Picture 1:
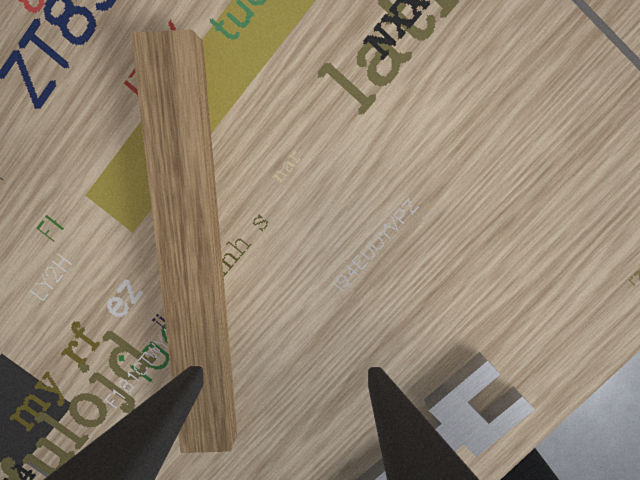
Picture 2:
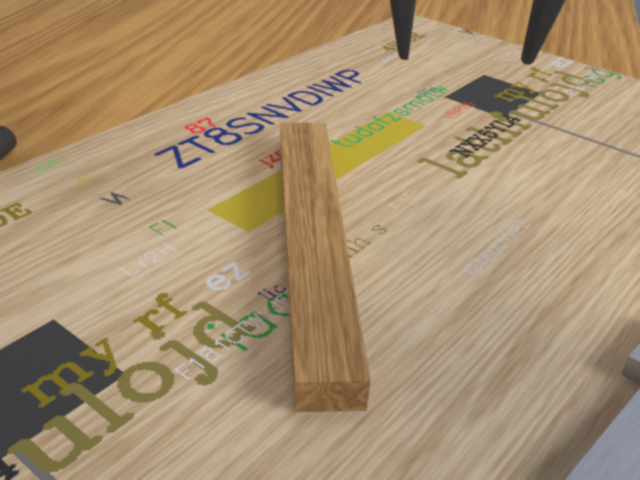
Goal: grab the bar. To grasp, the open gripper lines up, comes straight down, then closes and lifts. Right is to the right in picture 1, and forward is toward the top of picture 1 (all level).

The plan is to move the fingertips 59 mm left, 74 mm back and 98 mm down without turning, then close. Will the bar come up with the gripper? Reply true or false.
true
